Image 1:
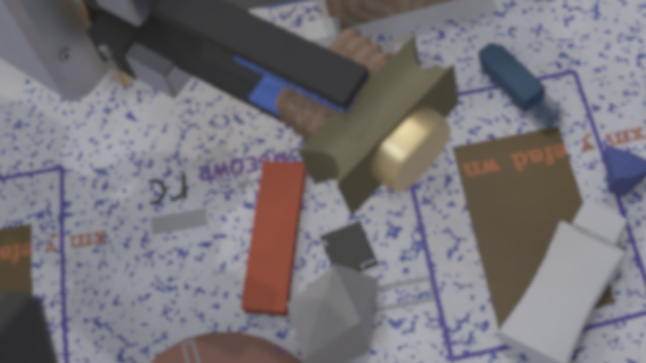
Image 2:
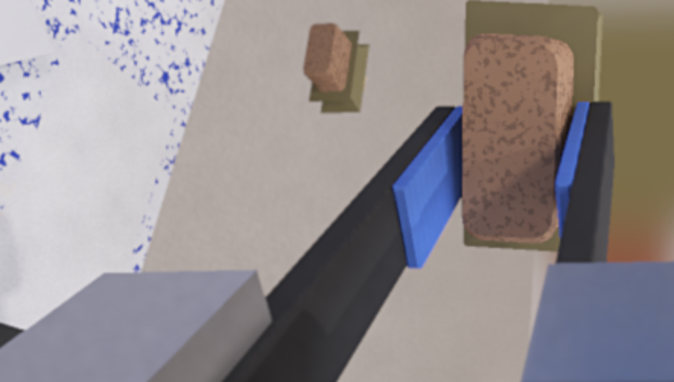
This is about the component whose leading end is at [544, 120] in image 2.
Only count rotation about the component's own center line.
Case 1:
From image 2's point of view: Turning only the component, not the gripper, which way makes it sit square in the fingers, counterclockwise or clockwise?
Counterclockwise
